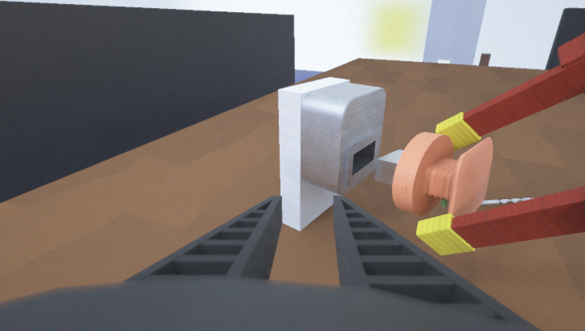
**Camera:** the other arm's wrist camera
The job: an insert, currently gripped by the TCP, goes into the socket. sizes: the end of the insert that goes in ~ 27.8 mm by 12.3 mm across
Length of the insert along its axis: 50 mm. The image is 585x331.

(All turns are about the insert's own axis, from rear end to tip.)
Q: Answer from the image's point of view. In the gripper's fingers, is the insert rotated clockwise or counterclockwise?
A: Clockwise
